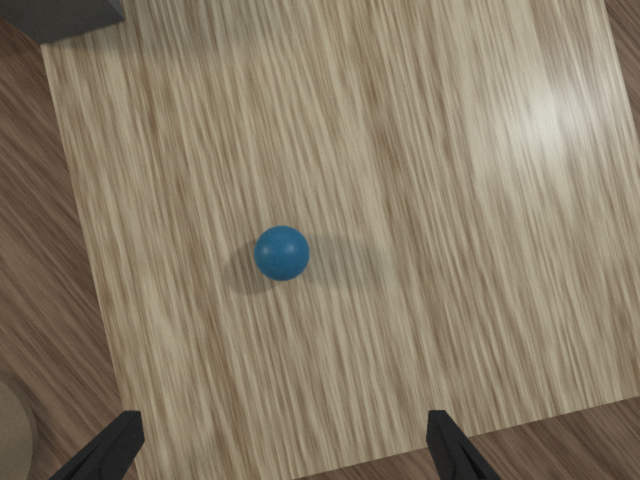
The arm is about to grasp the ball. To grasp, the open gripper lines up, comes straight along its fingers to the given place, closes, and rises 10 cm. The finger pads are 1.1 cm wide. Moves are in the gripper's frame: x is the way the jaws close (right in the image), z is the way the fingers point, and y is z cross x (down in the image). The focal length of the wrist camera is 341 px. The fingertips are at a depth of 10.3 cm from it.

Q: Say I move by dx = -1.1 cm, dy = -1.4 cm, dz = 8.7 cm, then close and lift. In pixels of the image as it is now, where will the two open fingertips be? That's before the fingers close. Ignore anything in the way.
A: [199, 279] and [359, 279]

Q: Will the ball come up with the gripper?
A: No.

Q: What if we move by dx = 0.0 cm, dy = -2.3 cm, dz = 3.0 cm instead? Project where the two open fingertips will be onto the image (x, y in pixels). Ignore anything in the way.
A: [176, 312] and [407, 312]

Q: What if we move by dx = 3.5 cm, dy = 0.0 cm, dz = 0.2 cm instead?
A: [260, 421] and [539, 421]

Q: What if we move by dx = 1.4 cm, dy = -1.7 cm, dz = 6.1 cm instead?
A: [233, 294] and [419, 294]

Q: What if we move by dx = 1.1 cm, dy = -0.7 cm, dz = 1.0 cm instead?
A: [190, 383] and [454, 383]

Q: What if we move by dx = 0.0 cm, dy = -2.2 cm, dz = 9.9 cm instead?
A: [225, 259] and [376, 259]
